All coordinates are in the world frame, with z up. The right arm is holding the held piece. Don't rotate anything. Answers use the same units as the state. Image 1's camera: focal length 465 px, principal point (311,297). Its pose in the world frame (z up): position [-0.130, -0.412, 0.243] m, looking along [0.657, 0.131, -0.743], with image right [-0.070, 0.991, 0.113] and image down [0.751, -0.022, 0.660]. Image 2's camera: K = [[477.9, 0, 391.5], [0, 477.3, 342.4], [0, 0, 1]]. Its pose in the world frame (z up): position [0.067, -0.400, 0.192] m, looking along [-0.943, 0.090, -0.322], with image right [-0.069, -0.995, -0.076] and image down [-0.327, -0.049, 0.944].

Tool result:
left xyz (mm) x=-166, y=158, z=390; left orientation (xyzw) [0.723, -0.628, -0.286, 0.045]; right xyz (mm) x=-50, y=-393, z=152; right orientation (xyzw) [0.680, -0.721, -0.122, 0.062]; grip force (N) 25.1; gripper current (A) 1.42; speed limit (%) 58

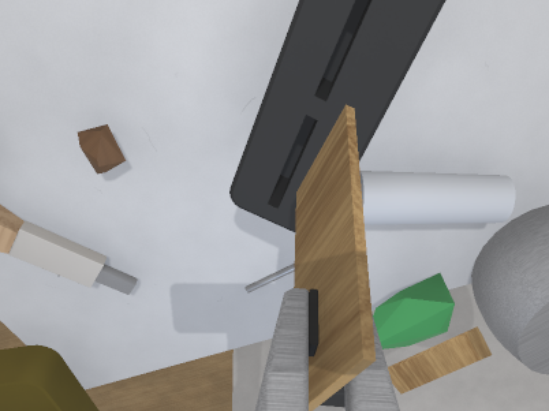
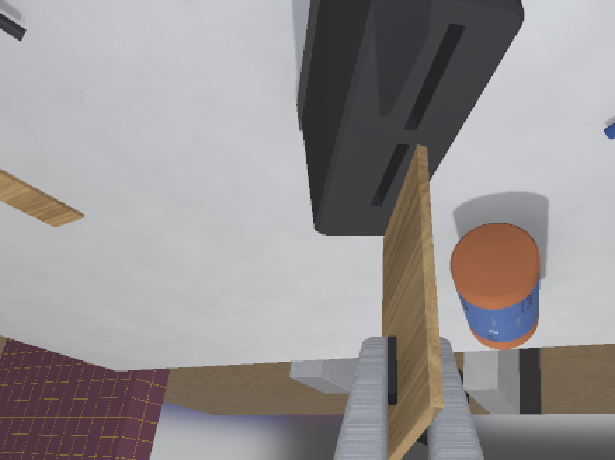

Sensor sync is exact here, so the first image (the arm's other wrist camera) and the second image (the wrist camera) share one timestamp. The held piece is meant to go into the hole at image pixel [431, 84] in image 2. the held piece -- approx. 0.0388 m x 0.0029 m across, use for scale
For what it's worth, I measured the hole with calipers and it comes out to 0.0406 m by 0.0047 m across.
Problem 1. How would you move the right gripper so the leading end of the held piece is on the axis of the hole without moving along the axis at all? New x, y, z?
x=-35, y=-407, z=150
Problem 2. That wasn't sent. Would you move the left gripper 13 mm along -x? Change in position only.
x=-13, y=0, z=0
